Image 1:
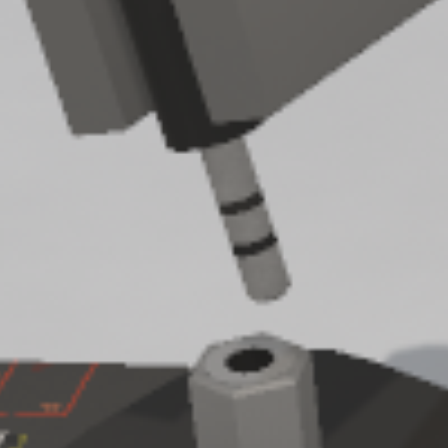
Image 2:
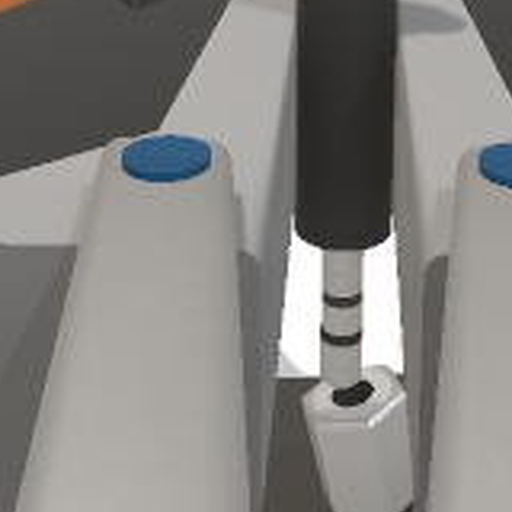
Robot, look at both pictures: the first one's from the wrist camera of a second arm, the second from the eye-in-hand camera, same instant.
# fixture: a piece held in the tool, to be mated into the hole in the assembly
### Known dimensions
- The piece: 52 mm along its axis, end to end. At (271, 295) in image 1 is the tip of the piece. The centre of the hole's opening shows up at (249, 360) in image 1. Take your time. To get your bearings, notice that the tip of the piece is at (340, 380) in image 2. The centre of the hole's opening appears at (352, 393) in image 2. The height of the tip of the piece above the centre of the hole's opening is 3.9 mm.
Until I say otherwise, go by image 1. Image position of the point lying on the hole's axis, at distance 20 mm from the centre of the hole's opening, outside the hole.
(221, 123)
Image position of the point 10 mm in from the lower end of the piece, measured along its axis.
(232, 177)
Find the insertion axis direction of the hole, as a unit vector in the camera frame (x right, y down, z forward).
[0.07, 0.90, 0.43]
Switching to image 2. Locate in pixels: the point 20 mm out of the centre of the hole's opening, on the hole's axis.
(303, 187)
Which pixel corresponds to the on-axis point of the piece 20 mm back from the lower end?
(344, 159)
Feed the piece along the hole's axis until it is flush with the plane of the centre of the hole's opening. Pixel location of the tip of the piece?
(350, 420)
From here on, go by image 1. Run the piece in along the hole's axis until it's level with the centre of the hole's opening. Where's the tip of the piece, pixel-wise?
(276, 339)
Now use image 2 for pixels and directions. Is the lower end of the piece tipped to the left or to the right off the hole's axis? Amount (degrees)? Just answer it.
13° left
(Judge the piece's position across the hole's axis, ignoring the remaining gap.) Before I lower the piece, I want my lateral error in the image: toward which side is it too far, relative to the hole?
The left.
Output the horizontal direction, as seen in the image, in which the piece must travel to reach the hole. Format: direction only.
right
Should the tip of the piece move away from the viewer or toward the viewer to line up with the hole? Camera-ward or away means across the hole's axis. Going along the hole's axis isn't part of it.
away
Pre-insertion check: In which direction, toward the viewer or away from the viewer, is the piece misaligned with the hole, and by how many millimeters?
Toward the viewer, 3.5 mm
